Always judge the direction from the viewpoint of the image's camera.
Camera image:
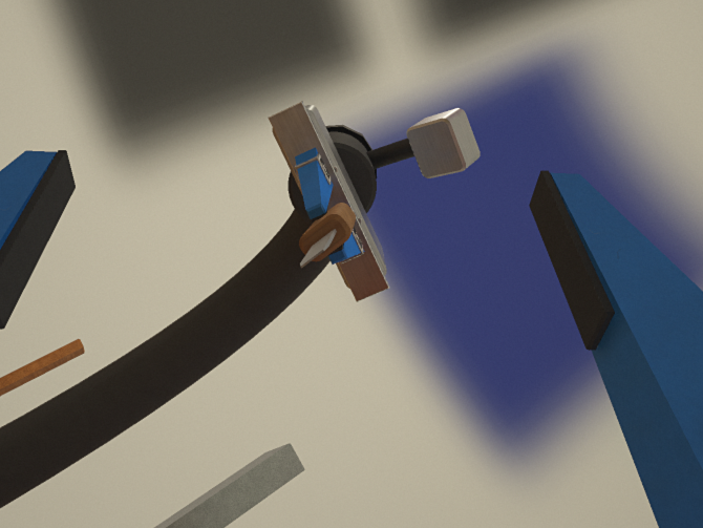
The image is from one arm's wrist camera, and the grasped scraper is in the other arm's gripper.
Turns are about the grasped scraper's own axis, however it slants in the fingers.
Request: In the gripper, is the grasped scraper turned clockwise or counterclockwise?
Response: Counterclockwise

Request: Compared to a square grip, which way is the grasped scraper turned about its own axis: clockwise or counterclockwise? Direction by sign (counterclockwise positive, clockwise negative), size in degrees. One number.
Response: 13

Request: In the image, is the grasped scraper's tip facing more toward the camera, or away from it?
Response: Toward
